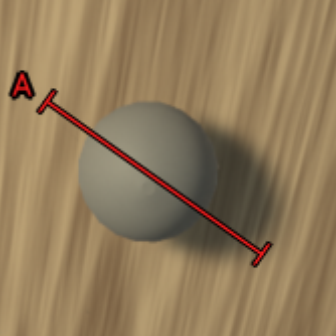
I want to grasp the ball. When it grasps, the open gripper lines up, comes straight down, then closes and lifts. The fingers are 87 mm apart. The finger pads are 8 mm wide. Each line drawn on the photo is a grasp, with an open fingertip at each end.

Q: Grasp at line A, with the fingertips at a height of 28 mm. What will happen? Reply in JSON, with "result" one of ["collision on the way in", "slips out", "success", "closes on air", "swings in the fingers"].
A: {"result": "success"}
